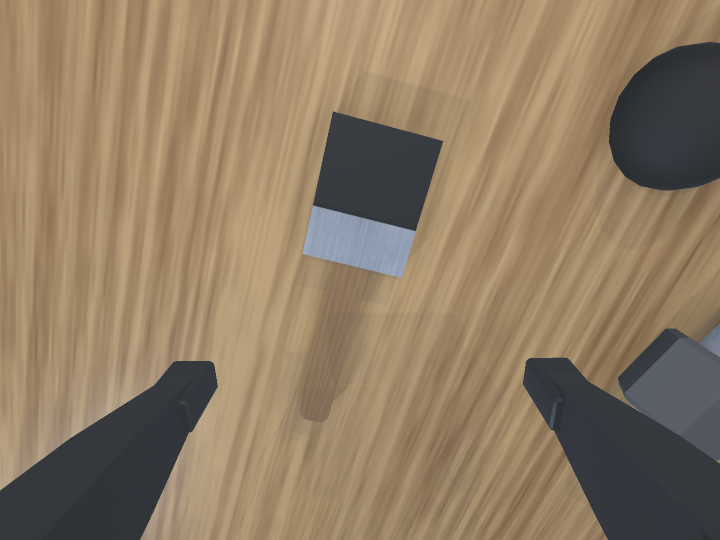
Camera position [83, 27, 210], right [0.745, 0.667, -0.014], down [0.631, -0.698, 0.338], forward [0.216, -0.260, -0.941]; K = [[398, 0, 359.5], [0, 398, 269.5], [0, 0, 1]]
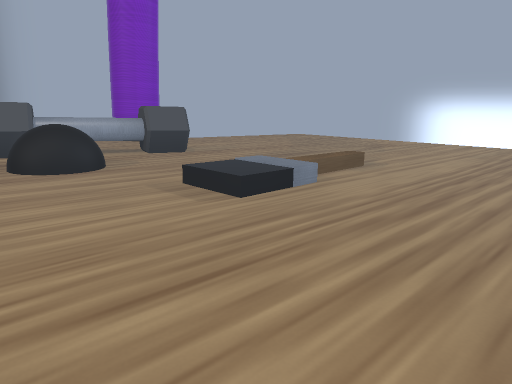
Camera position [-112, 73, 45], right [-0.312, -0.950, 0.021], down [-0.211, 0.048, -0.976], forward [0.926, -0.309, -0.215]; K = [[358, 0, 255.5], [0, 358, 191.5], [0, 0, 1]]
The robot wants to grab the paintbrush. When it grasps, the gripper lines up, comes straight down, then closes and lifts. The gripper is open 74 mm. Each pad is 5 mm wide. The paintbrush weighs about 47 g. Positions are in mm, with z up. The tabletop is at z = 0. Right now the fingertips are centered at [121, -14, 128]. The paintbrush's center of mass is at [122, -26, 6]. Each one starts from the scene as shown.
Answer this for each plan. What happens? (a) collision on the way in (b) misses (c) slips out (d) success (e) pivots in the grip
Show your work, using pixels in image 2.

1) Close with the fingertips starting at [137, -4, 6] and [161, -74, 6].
Open fingertips: [248, 166] and [319, 160]
Their height above the table: 6 mm
Way in: a finger hits the paintbrush at [240, 158].
Answer: a

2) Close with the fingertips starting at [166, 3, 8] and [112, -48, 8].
Open fingertips: [230, 158] and [318, 166]
Their height above the table: 8 mm
Way in: clear.
The fingers overlap it by 5 mm from their tips.
Width at the pads: 37 mm
Once gripped, the pads press on it about 10° from head-on.
Weight: about 47 g
Center of mass: [283, 168], 11 mm horizontally from the middle of where it's gripped
The pads can hold that.
Answer: d
